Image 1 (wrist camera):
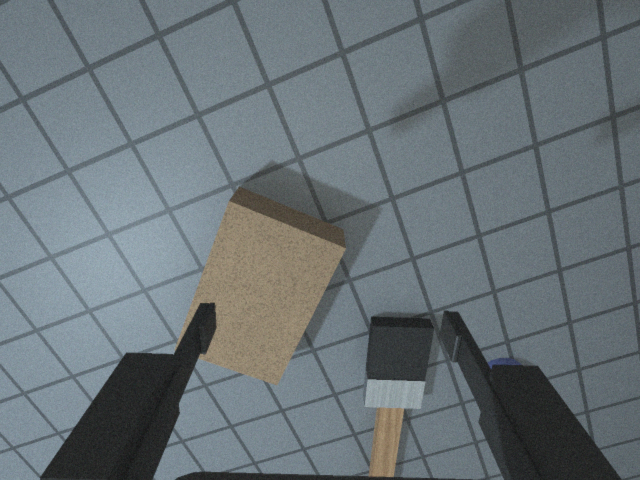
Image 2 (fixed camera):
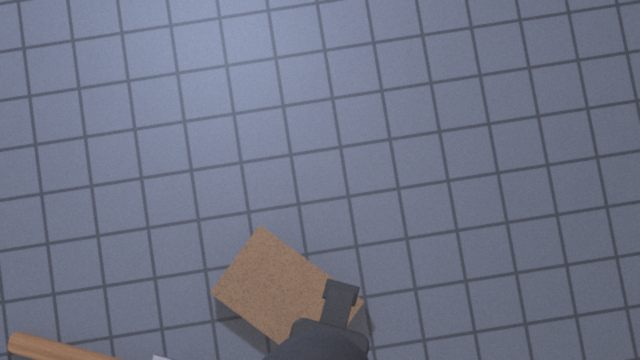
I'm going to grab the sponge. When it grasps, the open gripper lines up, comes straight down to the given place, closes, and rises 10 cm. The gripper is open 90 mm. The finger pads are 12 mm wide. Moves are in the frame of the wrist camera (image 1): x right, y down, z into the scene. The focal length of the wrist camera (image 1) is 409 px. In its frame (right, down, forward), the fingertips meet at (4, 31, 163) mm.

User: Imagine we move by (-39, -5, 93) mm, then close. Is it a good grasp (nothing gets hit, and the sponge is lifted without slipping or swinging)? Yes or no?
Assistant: Yes

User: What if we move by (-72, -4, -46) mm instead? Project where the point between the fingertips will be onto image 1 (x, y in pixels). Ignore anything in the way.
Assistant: (80, 334)

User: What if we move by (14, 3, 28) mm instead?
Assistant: (357, 314)

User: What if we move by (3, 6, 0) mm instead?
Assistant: (336, 334)

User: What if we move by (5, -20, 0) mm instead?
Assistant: (340, 269)

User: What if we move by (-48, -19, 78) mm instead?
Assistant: (244, 261)

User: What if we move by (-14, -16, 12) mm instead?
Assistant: (296, 275)

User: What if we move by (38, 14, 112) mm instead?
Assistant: (381, 306)

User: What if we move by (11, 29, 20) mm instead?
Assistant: (351, 375)
